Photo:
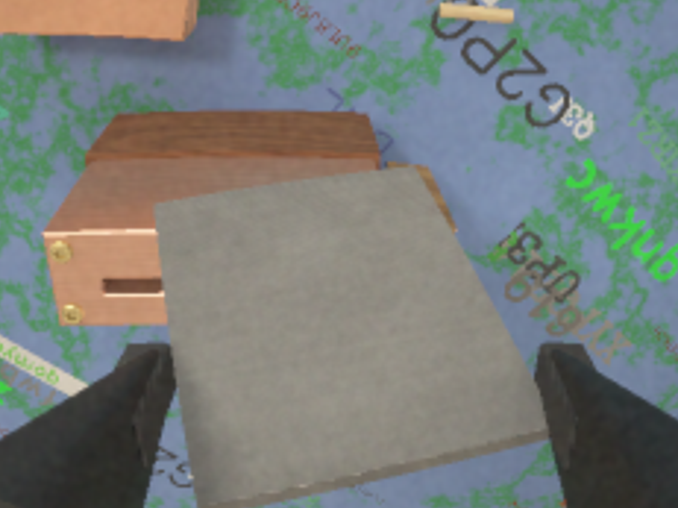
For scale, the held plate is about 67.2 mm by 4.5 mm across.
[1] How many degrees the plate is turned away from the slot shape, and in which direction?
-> 3° counterclockwise

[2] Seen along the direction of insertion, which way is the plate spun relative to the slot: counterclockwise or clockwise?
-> It's spun counterclockwise.

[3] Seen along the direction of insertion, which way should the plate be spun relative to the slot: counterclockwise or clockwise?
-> It should be spun clockwise.

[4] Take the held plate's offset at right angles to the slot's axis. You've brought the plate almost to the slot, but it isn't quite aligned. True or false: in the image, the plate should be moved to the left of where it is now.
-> True

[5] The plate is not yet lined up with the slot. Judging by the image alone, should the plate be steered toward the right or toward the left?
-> Toward the left

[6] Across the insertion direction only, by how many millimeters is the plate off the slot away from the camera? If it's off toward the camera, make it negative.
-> -36 mm

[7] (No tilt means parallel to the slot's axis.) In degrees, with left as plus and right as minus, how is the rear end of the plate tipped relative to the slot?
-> -14°

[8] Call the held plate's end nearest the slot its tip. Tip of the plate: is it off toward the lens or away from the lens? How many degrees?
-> Toward the lens, 12°

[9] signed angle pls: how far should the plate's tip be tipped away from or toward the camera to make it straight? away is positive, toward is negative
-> +12°

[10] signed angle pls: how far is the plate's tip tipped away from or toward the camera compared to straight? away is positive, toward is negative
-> -12°
